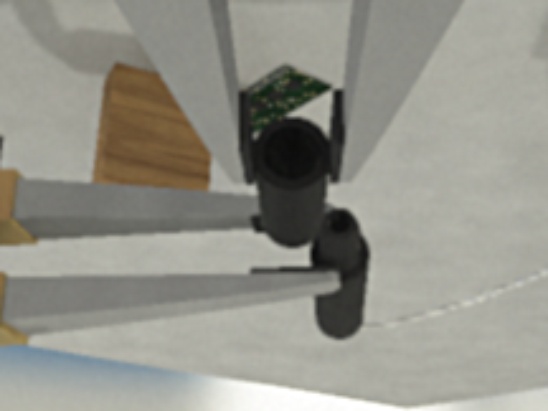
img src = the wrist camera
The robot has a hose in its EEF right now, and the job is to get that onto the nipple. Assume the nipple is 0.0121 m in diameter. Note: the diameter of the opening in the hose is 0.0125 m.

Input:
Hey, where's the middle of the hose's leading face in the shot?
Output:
(292, 218)
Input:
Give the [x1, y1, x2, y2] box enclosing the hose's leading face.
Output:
[261, 188, 323, 248]
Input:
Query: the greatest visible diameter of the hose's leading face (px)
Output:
63
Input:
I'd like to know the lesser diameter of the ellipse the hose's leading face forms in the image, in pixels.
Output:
60
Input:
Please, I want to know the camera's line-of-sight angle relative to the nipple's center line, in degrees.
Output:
20
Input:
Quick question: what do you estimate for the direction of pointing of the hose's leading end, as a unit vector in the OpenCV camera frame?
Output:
[0.05, 0.30, 0.95]
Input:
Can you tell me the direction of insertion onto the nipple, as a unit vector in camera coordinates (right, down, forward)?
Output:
[0.09, 0.36, 0.93]
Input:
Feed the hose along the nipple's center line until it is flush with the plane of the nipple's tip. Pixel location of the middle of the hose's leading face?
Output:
(293, 226)
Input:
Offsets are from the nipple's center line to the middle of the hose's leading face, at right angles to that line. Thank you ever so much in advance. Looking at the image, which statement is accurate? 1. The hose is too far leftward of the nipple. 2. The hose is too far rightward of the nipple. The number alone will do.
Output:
1
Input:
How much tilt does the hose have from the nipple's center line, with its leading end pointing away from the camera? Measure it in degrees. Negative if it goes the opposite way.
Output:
+4
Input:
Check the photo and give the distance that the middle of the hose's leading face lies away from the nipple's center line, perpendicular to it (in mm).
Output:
13
